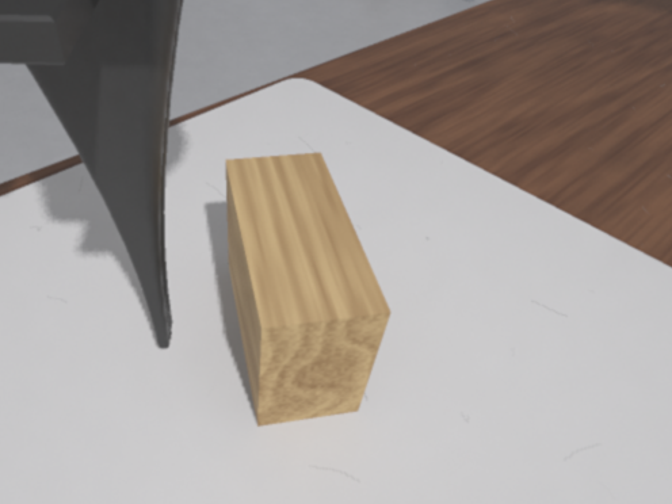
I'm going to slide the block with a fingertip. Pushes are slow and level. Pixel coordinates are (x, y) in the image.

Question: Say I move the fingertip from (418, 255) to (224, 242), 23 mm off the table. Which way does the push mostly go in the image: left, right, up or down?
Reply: left

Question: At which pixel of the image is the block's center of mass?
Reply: (290, 283)

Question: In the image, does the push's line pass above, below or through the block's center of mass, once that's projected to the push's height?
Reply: Above it

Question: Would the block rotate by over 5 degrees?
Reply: Yes
